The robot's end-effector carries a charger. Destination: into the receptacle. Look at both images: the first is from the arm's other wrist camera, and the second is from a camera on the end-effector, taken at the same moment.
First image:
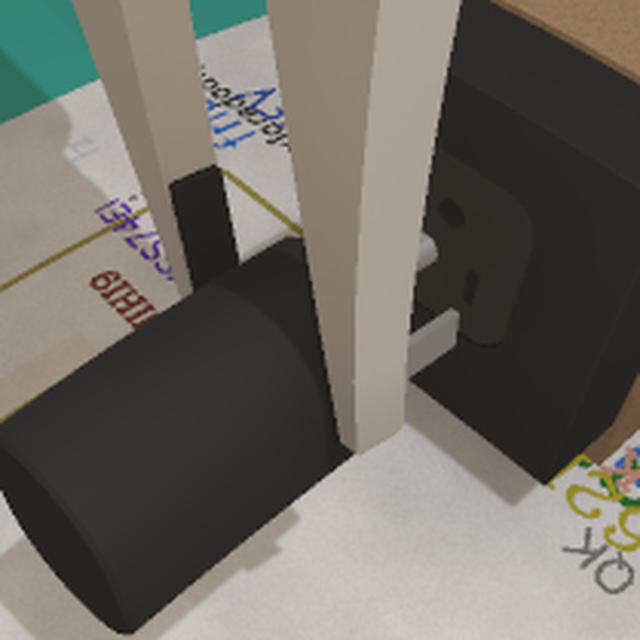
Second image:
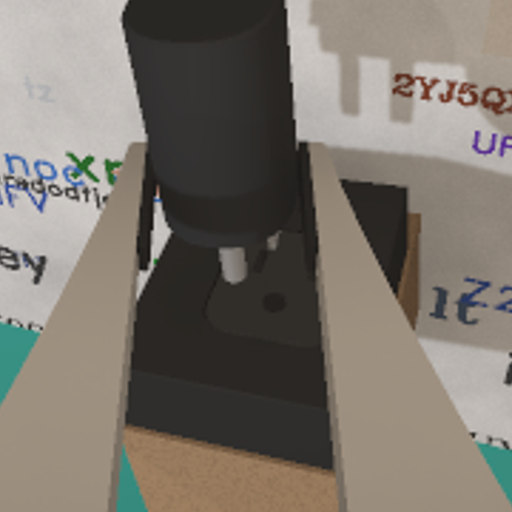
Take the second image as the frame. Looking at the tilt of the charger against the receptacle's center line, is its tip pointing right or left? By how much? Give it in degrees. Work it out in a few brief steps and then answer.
Tip at (241, 254)
50 mm back along its center line: (212, 56)
If it were straight, that would be at (206, 56)
The difference has a component of 5.7 px right
At about 5.77 px/mm, that's 5.7 / 5.77 = 1.0 mm
Its rear end leans asin(1.0 / 50) = 1° that way, so its tip points left
Answer: Left, 1 deg
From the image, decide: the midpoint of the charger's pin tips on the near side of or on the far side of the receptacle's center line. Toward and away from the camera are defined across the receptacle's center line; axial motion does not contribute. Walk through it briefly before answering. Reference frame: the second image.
The second image: tip at (241, 254), receptacle at (281, 281)
The first image: tip at (424, 278), receptacle at (444, 242)
Let g be the gap along the axis, d the offset away from the second image's camera, and s the offset to the right in the second image
s ≈ -7.7 mm
In the second image it looks 6.7 mm out along the axis: 0.67 g + 0.75 d + 0.02 s = 6.7
In the first image it looks 2.7 mm across the axis (down is positive): 0.82 d - 0.57 s = 2.7
Solving: g = 12.5 mm, d = -2.1 mm
Answer: Near side
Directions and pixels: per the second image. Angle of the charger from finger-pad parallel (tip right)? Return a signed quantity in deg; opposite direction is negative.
6
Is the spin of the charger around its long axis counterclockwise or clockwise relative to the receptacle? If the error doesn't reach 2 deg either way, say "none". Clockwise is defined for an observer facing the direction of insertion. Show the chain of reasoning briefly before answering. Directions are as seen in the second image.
Across its tip, its midline runs from (208, 251) to (274, 257)
Matched to the receptacle, that would run from (209, 249) to (273, 259)
So it's rolled about 6° counterclockwise
Answer: Counterclockwise
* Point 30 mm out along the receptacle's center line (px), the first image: (300, 337)
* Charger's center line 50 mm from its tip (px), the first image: (135, 477)
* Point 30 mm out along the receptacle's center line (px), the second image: (267, 180)
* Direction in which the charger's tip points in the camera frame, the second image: [0.11, 0.77, 0.63]
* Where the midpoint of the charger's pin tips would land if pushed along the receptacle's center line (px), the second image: (247, 294)
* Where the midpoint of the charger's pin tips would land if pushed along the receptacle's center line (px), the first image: (481, 241)
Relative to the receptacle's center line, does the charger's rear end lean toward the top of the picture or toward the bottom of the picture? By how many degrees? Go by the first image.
Up, 1 deg
